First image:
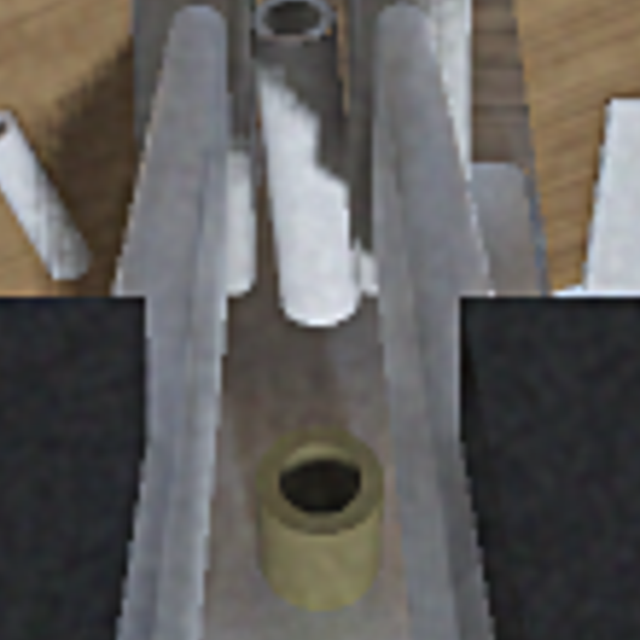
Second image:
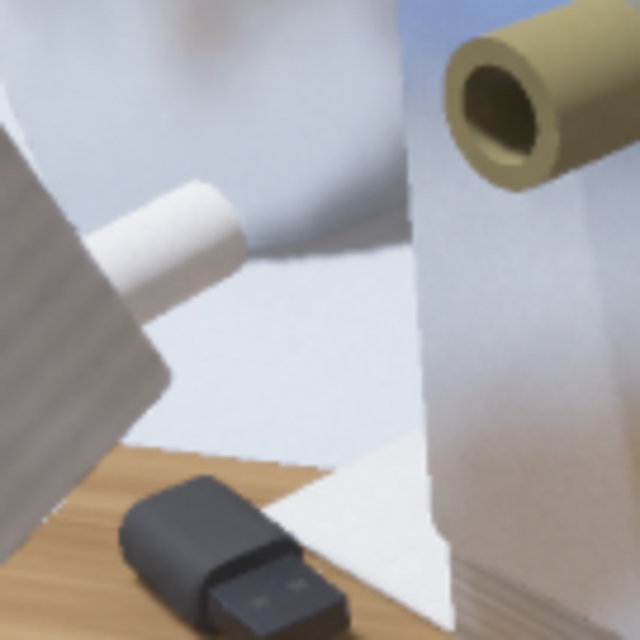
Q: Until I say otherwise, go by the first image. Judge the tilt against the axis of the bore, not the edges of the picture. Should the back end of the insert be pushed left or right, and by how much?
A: Right, 4°

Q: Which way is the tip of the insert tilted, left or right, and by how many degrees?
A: Right, 4 degrees

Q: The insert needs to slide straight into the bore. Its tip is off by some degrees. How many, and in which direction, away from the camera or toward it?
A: 4 degrees, toward the camera.
